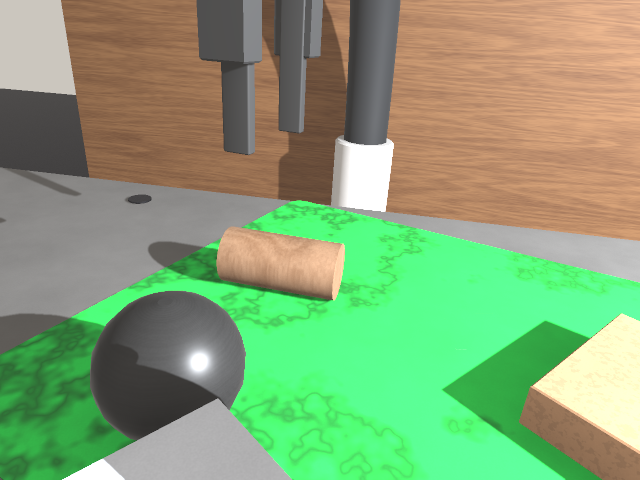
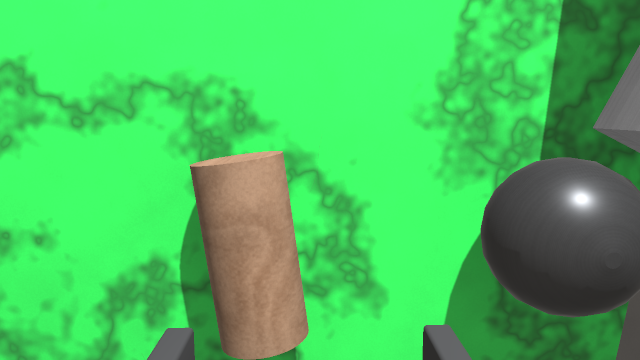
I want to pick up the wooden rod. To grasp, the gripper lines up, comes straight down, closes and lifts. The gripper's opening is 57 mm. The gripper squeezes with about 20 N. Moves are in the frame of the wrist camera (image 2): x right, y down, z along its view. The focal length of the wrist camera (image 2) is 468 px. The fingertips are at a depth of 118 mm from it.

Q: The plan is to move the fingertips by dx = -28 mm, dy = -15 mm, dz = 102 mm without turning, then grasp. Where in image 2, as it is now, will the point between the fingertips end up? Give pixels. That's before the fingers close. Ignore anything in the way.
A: (254, 241)

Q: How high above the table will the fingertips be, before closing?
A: 9 mm

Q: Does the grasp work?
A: Yes.
